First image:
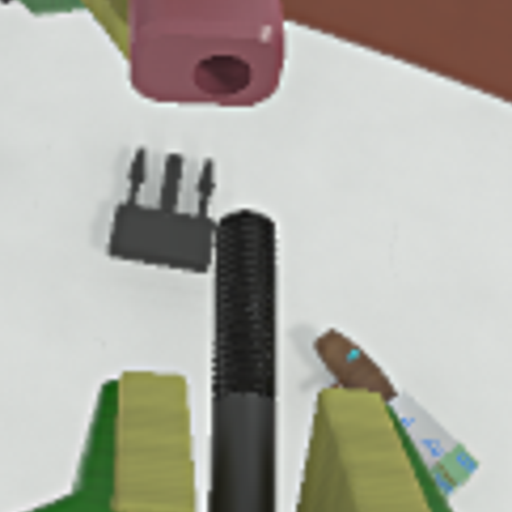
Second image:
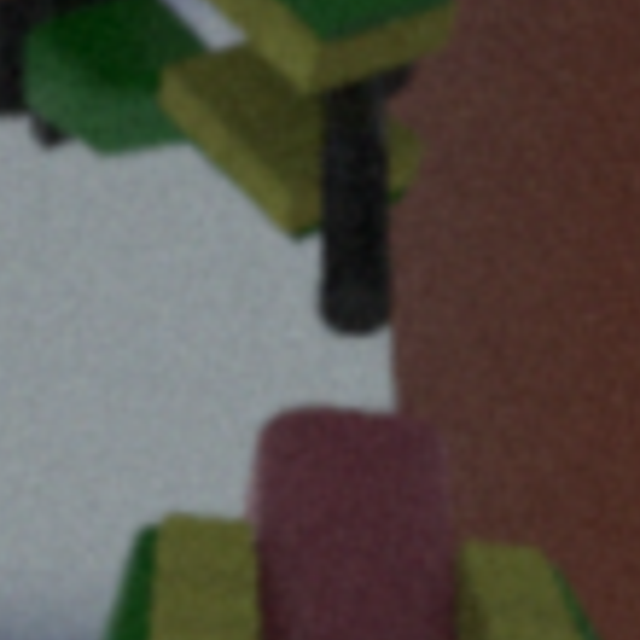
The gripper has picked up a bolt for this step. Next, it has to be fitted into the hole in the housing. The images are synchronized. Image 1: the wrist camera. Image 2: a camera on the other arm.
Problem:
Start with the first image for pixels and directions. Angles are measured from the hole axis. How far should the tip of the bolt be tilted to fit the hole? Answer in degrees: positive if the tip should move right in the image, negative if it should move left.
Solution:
-3°
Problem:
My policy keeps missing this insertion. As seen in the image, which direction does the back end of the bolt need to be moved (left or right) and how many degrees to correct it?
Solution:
Right, 3 degrees
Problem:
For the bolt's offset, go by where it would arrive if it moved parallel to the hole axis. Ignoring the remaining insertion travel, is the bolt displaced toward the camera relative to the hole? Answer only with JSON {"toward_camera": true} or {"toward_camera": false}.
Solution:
{"toward_camera": false}
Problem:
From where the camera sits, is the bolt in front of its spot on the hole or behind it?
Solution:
behind
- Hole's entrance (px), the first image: x=222, y=75
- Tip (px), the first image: x=245, y=226
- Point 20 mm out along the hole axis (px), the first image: x=231, y=186
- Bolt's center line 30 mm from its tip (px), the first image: x=243, y=441
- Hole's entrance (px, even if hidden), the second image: x=345, y=491
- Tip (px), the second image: x=354, y=315
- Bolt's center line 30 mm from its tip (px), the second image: x=355, y=130
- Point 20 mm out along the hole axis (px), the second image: x=343, y=336
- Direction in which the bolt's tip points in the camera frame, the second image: [-0.11, 0.85, -0.51]
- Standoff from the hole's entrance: 25.2 mm
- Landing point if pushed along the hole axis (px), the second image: x=358, y=505
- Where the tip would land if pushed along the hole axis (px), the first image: x=233, y=84
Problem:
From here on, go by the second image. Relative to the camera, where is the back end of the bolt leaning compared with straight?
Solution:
Toward the camera
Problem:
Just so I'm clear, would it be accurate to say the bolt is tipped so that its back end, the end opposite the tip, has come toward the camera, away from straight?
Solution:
Yes
